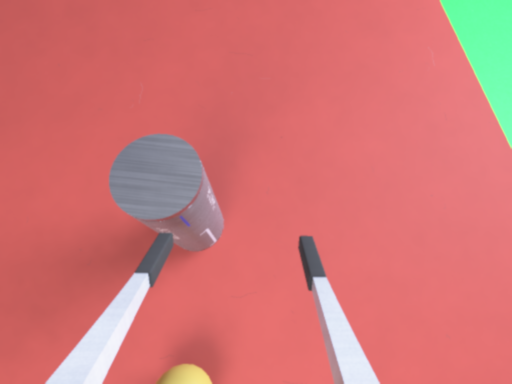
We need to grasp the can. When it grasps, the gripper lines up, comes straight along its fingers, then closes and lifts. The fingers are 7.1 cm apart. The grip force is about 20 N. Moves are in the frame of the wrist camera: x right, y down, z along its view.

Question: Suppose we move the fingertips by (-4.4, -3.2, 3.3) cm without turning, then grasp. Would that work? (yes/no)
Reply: yes
